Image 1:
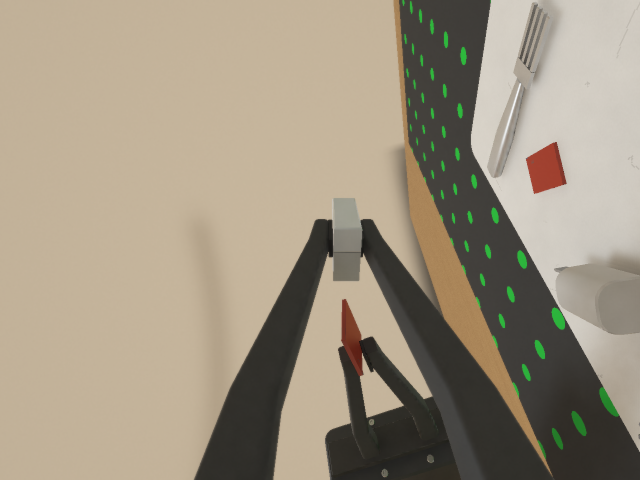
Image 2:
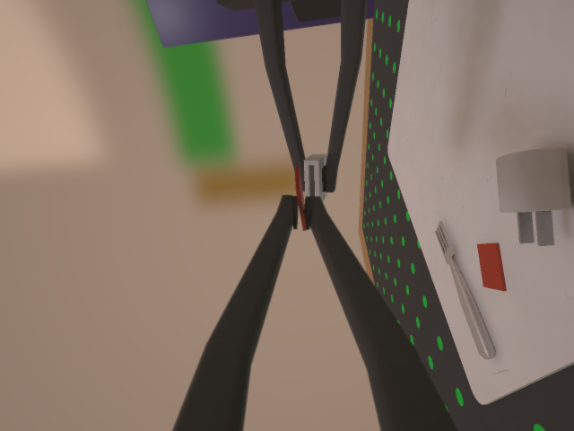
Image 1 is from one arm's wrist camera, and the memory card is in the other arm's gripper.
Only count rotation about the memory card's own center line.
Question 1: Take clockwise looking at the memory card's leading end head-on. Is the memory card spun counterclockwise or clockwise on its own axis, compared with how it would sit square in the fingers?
clockwise

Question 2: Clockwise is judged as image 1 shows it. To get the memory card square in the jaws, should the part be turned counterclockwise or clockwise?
counterclockwise

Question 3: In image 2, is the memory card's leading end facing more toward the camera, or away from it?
away

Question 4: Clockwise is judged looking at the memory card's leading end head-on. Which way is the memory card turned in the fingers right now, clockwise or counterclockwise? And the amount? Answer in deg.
13° clockwise

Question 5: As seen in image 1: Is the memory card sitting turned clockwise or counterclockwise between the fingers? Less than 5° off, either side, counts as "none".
clockwise
